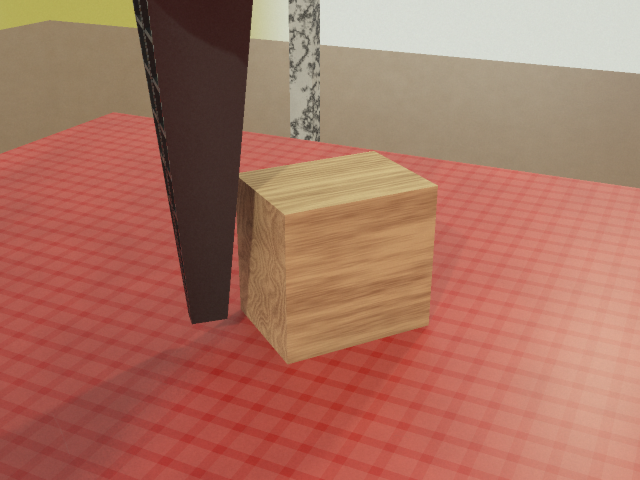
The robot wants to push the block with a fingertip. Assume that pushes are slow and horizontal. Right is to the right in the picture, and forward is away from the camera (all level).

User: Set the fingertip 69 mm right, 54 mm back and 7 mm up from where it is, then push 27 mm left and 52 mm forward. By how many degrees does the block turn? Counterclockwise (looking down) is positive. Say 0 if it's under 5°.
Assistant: -15
